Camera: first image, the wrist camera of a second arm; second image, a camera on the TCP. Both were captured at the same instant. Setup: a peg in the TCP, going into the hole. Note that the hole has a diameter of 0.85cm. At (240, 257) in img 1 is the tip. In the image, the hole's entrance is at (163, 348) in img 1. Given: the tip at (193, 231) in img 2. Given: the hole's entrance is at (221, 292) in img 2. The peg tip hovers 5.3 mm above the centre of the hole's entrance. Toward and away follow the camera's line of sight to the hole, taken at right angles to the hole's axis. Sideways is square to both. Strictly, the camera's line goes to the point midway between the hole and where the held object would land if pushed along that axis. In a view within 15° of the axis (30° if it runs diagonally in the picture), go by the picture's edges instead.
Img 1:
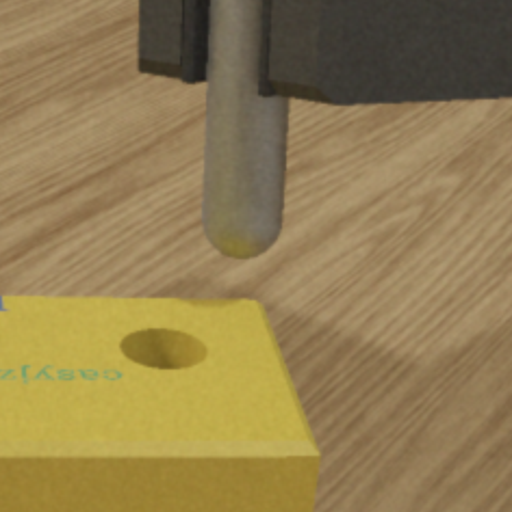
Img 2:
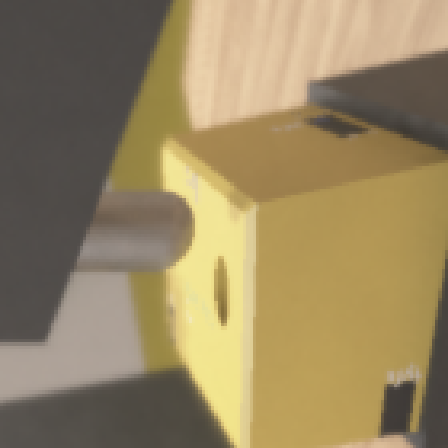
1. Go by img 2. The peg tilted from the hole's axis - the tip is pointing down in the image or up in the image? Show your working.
Tip at (193, 231)
10 mm back along its center line: (108, 231)
If it were straight, that would be at (108, 250)
The difference has a component of 18.4 px up in the image
At about 9.8 px/mm, that's 18.4 / 9.8 = 1.9 mm
Its rear end leans asin(1.9 / 10) = 11° that way, so its tip points down in the image
Final answer: down

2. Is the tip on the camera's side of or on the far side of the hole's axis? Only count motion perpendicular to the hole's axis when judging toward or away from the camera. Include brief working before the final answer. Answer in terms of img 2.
Img 2: tip at (193, 231), hole at (221, 292)
Img 1: tip at (240, 257), hole at (163, 348)
Let g be the gap along the axis, d the offset away from img 2's camera, and s the offset downward in img 2
s ≈ -7.2 mm
In img 2 it looks 2.7 mm out along the axis: 0.98 g + 0.22 d + 0.01 s = 2.7
In img 1 it looks 6.9 mm across the axis (right is positive): -0.91 d + 0.42 s = 6.9
Solving: g = 5.3 mm, d = -10.9 mm
Final answer: camera's side

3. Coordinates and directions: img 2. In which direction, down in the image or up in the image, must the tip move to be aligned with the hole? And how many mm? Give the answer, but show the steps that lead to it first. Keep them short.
Tip at (193, 231), hole at (221, 292)
Gap along the axis ≈ 5.3 mm
Pushed straight in, it lands at (239, 221)
Its miss has a component of 65.8 px up in the image
Scale that way ≈ 9.19 px/mm
Offset = 65.8 / 9.19 = 7.2 mm
Final answer: 7.2 mm down

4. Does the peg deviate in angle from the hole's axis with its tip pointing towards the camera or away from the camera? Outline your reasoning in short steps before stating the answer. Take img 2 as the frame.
If it were straight, the peg would be seen about 79° from end-on
It's seen about 77° from end-on
Its rear end leans 79 - 77 = 2° towards the camera, so its tip points away from the camera
Final answer: away
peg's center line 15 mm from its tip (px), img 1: (247, 107)
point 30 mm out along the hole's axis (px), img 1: (188, 47)
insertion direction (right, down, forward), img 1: [-0.10, 0.84, 0.53]
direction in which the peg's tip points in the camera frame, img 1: [-0.05, 0.93, 0.37]
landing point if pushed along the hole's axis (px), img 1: (235, 304)

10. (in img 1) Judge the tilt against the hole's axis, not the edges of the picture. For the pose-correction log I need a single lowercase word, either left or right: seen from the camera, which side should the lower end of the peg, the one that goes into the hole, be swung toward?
left

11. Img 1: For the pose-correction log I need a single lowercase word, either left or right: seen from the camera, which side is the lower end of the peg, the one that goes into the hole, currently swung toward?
right
